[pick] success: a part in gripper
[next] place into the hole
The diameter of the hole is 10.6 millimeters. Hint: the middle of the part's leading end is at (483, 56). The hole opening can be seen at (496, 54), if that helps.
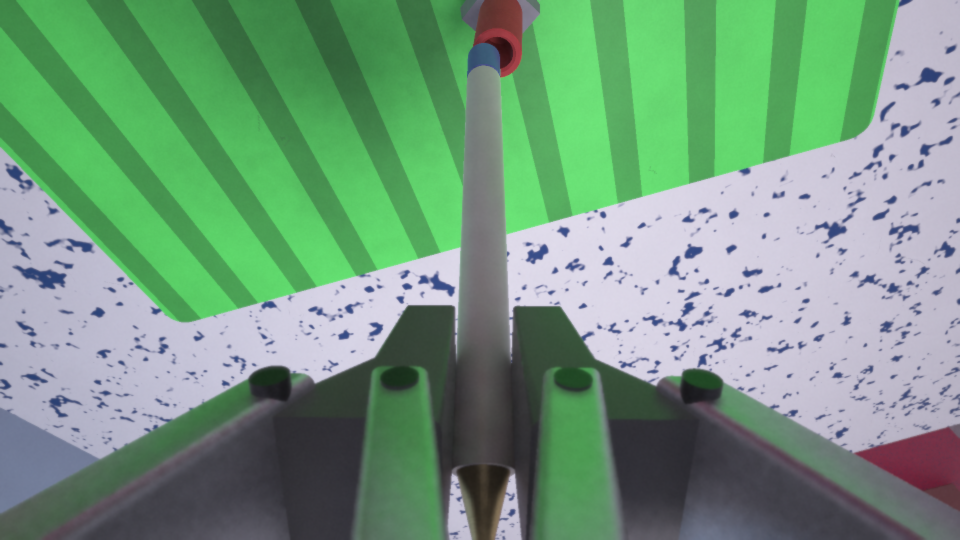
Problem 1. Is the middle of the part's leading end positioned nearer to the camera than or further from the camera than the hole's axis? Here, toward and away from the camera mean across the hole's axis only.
nearer
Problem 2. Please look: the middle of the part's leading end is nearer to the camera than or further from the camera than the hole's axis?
nearer
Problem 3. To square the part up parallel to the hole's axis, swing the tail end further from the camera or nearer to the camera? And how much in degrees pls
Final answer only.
nearer, 5°
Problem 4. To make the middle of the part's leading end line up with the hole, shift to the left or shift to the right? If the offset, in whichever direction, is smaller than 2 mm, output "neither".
right
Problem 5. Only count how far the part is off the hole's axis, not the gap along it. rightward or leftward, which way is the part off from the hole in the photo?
leftward
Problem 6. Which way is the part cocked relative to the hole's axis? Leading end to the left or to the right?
left
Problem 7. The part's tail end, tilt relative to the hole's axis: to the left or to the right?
right
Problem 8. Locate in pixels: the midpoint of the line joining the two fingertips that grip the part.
(483, 365)
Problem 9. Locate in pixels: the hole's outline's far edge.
(494, 70)
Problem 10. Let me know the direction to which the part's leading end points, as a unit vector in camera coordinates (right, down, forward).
[0.00, -0.79, 0.61]
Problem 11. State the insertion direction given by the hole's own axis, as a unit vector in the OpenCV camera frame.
[0.07, -0.73, 0.68]
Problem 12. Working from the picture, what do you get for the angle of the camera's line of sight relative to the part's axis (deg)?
29°
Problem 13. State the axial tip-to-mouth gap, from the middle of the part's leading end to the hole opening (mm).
5.0 mm
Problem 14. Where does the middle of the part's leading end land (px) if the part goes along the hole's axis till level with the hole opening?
(484, 50)
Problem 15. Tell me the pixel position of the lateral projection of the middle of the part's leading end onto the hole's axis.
(496, 61)
